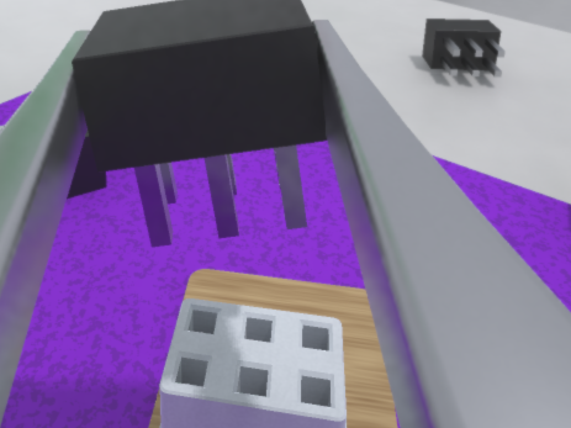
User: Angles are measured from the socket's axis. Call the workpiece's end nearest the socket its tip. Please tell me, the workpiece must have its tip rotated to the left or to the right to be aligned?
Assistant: To the left.
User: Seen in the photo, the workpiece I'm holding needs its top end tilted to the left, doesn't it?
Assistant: No
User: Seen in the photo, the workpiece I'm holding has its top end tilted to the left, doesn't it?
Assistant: Yes
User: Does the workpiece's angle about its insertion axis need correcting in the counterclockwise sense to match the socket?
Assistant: No.
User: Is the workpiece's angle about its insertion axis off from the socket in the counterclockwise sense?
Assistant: Yes.
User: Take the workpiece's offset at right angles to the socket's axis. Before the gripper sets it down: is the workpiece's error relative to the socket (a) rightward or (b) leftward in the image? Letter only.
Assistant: b
